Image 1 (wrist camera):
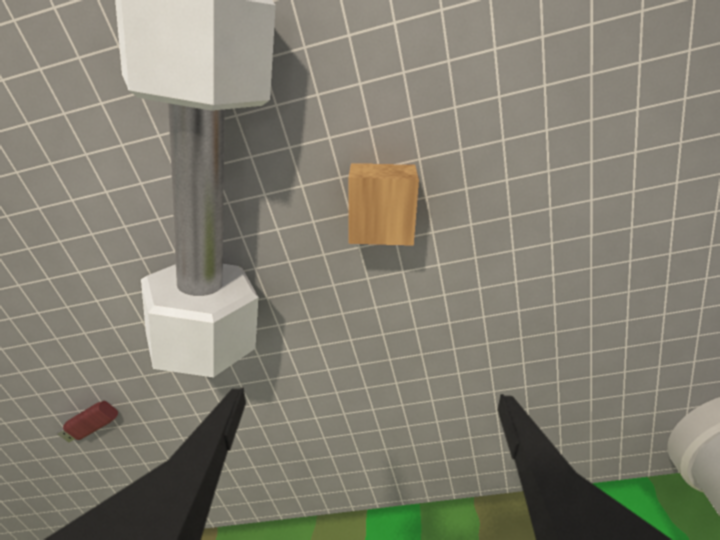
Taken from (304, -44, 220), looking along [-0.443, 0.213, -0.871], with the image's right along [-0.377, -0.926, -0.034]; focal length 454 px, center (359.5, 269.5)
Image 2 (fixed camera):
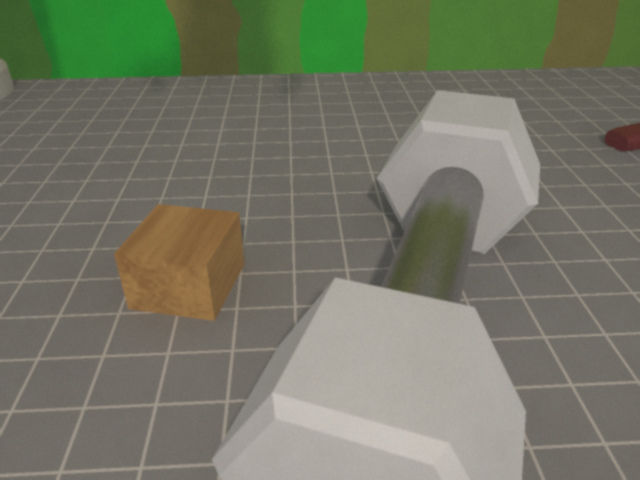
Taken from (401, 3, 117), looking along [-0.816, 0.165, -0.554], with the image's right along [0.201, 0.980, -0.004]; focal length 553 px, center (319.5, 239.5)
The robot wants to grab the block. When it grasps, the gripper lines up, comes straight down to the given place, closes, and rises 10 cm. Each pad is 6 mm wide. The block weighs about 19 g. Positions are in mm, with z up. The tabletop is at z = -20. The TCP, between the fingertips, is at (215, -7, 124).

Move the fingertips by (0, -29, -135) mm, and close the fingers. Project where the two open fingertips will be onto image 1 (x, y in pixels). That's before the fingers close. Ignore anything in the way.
(356, 196) and (494, 198)

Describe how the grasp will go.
A finger hits the block on the way in.
